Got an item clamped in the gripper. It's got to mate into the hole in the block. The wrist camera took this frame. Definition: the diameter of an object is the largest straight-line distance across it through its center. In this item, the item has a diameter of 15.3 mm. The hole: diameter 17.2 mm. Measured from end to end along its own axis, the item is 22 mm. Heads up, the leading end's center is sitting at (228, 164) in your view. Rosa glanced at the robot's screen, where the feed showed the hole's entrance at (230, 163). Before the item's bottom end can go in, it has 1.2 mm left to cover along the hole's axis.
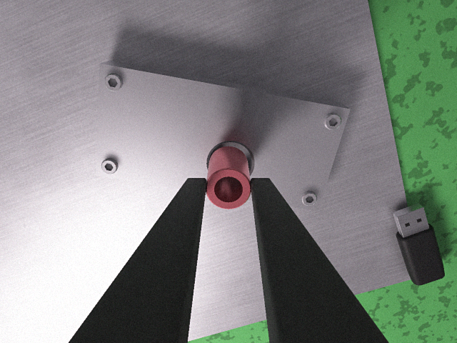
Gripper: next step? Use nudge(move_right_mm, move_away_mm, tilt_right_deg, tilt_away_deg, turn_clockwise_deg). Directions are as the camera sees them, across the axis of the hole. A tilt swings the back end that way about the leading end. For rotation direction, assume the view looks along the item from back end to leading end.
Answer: nudge(0.8, 0.0, 0, 0, 0)
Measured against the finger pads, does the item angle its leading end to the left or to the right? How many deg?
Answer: 0 degrees
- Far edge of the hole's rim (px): (230, 183)
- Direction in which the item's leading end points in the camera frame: [0.00, -0.39, 0.92]
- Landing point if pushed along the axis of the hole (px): (228, 163)
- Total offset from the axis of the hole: 1 mm
